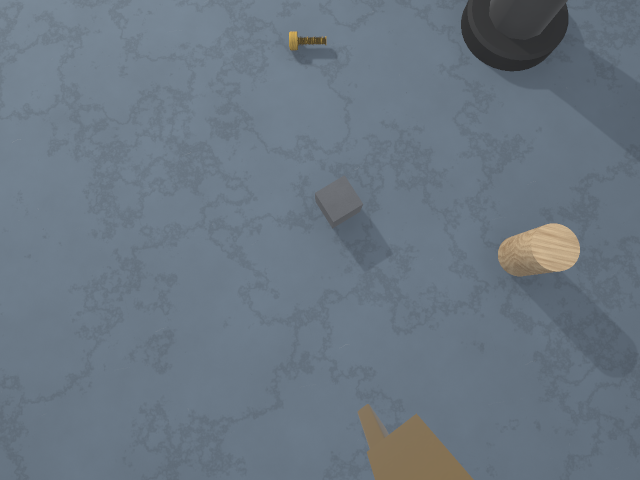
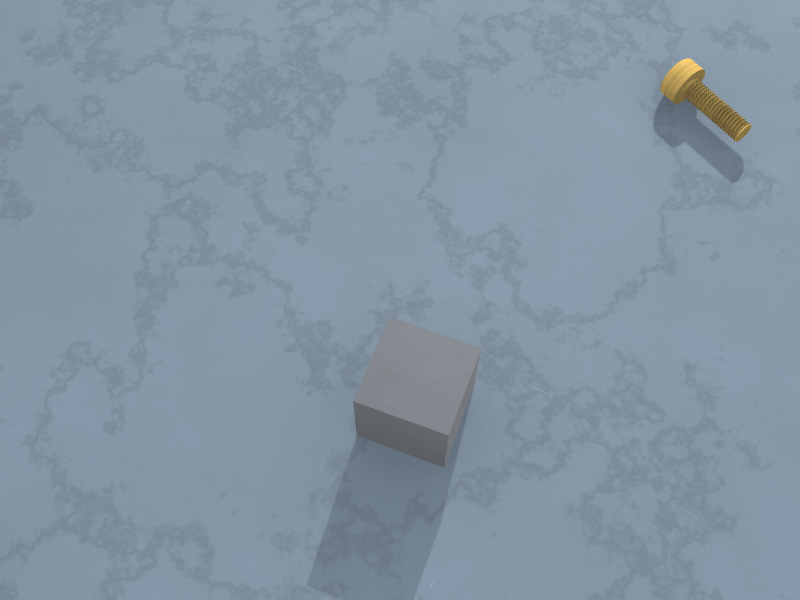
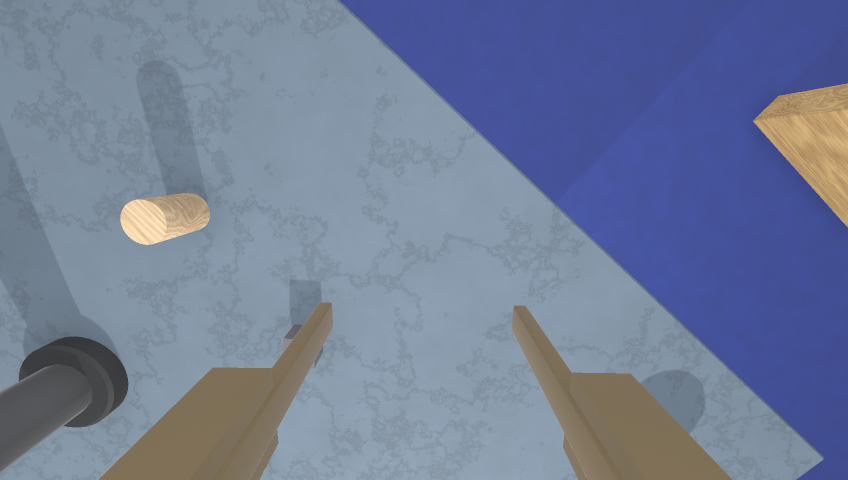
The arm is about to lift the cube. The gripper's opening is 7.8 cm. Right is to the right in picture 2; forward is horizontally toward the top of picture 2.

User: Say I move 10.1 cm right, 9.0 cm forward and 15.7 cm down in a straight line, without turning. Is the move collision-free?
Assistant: No
